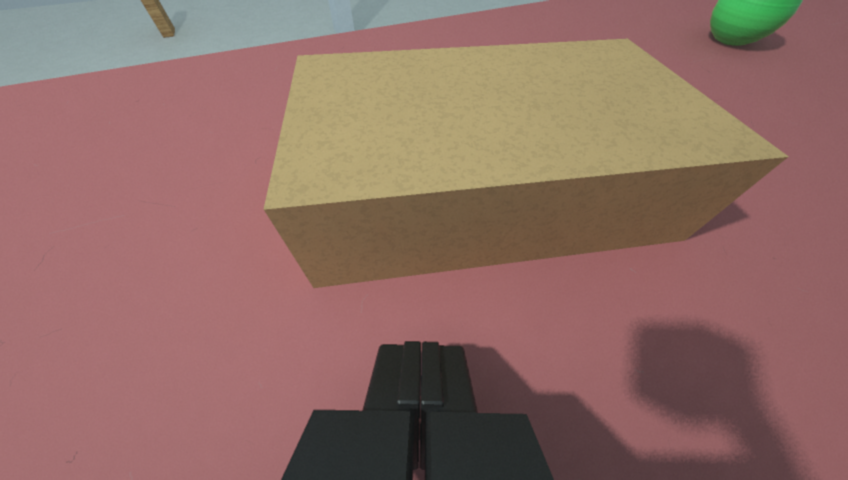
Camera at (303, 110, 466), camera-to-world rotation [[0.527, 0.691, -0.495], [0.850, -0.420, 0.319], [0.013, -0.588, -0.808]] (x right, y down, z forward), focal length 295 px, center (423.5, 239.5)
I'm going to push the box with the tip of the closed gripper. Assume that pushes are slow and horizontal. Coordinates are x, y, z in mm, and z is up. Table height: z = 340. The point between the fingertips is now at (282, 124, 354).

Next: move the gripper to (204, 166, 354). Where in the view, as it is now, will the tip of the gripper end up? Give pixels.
(411, 191)

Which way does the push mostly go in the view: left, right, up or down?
up

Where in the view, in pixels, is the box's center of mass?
(490, 147)

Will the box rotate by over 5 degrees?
Yes.

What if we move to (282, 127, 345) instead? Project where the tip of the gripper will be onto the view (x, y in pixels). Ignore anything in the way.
(428, 369)
